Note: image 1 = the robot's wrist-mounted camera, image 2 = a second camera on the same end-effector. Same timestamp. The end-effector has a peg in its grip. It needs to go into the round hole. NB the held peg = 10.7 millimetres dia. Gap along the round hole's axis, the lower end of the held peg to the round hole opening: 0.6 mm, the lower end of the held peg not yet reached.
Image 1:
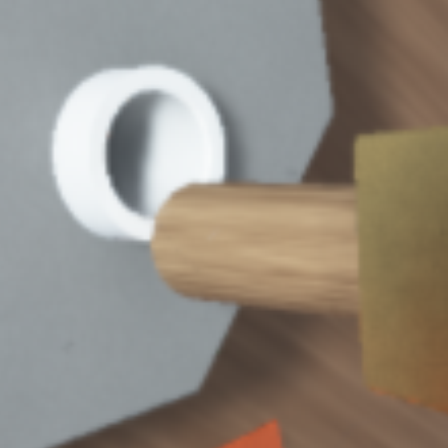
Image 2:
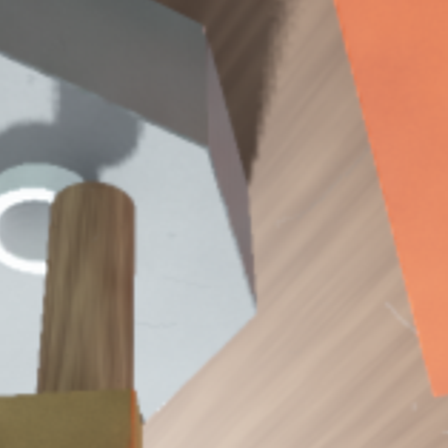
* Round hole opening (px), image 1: (159, 154)
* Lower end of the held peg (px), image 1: (201, 240)
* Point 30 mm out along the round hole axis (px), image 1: (419, 154)
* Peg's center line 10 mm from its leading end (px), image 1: (271, 245)
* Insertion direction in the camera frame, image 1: [-0.77, -0.04, 0.64]
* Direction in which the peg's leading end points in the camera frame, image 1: [-0.71, -0.05, 0.71]
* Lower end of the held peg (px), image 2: (93, 210)
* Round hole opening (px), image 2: (38, 232)
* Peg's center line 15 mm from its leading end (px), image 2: (88, 307)
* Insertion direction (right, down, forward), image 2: [0.06, -0.70, 0.71]
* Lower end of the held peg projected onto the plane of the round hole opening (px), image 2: (93, 206)
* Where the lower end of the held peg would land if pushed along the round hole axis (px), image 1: (196, 239)
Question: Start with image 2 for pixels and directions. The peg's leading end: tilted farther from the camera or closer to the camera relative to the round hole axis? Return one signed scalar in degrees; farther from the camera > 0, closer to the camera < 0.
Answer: -4.9
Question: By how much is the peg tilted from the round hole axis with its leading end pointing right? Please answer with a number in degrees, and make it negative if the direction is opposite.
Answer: -1.4
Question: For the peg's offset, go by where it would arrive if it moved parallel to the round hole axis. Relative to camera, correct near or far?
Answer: Far
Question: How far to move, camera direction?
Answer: 6 mm away from the camera.
